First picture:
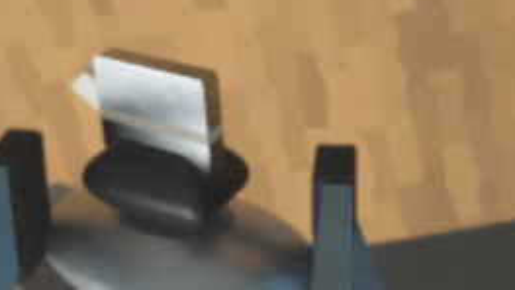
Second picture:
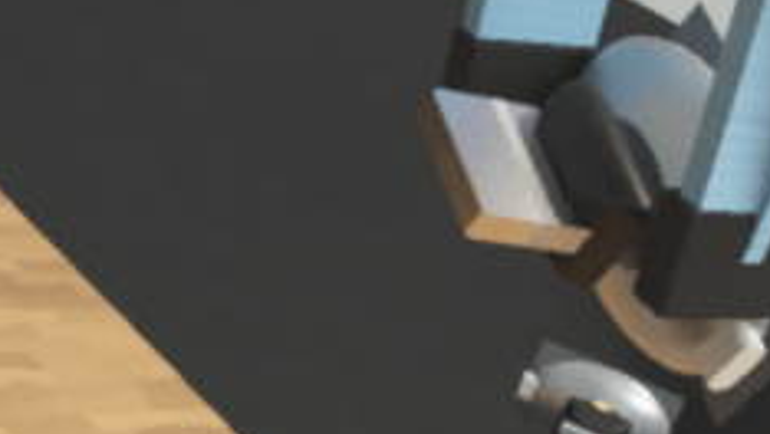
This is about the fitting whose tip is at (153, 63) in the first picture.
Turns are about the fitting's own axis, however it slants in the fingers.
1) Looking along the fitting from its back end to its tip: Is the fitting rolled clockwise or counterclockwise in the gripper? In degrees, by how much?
counterclockwise, 23.6 degrees
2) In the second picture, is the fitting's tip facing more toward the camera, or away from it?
toward
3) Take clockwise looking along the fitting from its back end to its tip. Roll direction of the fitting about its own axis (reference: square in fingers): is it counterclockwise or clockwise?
counterclockwise
